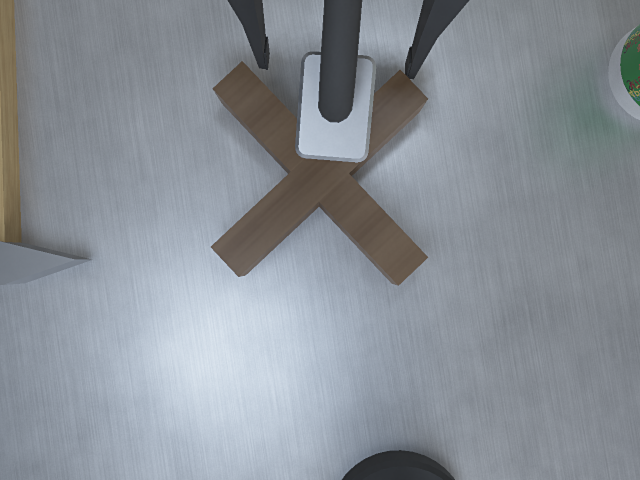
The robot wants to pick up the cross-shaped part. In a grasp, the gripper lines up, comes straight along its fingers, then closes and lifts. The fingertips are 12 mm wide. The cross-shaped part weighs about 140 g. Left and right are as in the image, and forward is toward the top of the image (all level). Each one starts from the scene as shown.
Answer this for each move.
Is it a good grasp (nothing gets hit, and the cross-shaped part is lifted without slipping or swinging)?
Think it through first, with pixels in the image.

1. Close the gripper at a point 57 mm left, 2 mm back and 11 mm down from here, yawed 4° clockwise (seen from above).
Open fingertips: [182, 67] and [312, 85]
Their height above the table: 11 mm
Way in: clear.
The fingers overlap it by 22 mm from their tips.
They meet a corner or a slope.
That's too steep for friction to hold.
Answer: No

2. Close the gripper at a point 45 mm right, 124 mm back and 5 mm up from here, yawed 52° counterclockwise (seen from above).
Open fingertips: [365, 319] and [459, 215]
Their height above the table: 27 mm
Way in: clear.
The fingers overlap it by 8 mm from their tips.
Width at the pads: 24 mm
Once gripped, the pads press on it head-on.
Weight: about 140 g
Center of mass: [319, 176]
The pads can hold that.
Answer: Yes
